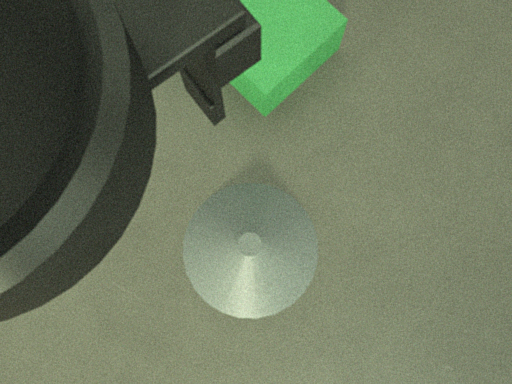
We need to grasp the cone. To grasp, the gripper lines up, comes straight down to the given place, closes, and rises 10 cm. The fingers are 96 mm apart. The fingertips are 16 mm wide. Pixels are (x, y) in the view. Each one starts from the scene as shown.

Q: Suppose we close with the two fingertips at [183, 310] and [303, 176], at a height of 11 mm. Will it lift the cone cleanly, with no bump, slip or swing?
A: No

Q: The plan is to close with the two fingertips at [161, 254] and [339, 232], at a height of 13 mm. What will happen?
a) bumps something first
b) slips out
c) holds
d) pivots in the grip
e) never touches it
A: b
